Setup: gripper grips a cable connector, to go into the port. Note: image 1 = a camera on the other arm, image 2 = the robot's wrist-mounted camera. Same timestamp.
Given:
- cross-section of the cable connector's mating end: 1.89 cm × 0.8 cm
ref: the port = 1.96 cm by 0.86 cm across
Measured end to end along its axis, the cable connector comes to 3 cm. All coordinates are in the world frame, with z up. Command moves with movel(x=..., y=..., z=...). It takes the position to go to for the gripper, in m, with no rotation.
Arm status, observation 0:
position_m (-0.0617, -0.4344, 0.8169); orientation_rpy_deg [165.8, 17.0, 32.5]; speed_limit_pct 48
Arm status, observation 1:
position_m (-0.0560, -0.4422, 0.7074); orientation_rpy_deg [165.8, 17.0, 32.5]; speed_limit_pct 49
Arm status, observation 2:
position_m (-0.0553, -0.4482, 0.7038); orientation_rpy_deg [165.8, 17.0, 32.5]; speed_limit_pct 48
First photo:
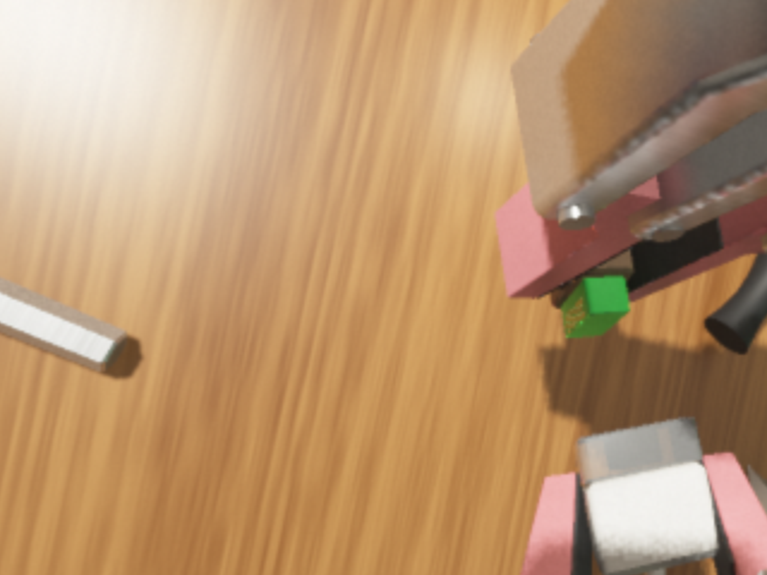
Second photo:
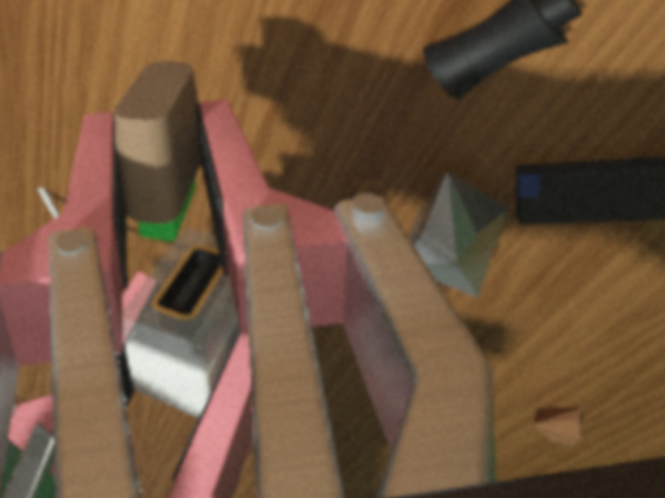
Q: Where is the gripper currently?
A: (-0.0553, -0.4482, 0.7038)
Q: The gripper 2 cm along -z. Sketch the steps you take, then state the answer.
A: Now at (-0.0553, -0.4482, 0.7038)
Move by (0.0000, 0.0000, -0.0200)
x: -0.0553 + 0.0000 = -0.0553
y: -0.4482 + 0.0000 = -0.4482
z: 0.7038 - 0.0200 = 0.6838
=> movel(x=-0.0553, y=-0.4482, z=0.6838)
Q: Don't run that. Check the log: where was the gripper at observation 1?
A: (-0.0560, -0.4422, 0.7074)
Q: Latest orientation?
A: [165.8, 17.0, 32.5]
